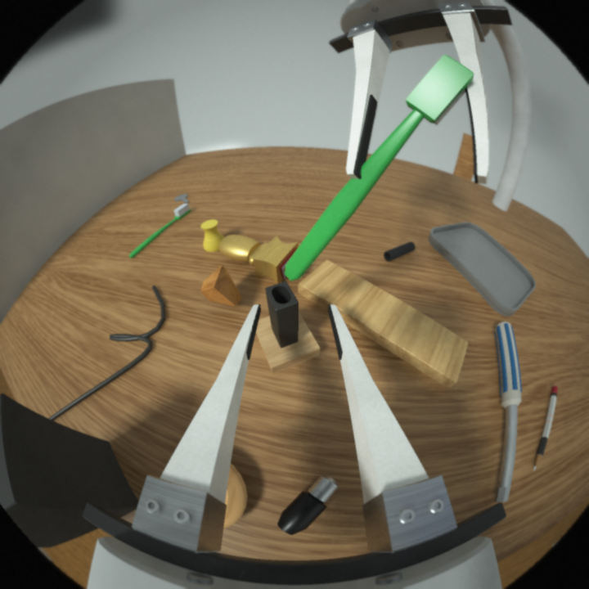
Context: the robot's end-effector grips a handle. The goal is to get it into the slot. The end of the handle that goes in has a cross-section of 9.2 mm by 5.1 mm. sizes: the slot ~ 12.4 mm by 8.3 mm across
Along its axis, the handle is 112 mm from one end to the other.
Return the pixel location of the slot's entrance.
[281, 294]
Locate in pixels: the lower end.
[289, 276]
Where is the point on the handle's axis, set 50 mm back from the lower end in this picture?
[355, 190]
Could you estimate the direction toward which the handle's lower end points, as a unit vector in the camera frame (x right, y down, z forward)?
[-0.47, 0.55, 0.69]
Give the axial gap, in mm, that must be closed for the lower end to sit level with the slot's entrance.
10.6 mm
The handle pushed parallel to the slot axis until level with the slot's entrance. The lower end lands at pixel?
[290, 291]
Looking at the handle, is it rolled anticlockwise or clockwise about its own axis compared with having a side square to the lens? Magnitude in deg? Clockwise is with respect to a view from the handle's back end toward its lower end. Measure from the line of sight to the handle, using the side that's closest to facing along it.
clockwise, 16°
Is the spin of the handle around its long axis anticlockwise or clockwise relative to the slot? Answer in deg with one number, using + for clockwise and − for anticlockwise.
-25
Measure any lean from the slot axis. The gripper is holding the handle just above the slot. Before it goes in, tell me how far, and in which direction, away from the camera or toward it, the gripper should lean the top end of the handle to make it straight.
5 degrees, away from the camera
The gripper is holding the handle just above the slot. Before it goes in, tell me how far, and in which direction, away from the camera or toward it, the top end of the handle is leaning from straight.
5 degrees, toward the camera
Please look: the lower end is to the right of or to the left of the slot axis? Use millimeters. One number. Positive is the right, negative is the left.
4.4
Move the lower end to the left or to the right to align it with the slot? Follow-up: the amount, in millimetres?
left, 4.4 mm
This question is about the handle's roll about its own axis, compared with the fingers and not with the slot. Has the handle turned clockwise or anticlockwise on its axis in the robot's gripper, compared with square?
anticlockwise
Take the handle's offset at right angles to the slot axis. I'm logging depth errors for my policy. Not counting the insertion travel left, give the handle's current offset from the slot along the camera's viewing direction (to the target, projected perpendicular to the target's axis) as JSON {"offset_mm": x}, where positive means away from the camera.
{"offset_mm": 1.6}
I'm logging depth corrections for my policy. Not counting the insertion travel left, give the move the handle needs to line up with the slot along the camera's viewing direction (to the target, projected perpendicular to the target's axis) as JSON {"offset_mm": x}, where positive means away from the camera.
{"offset_mm": -1.6}
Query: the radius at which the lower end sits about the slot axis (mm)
4.7 mm
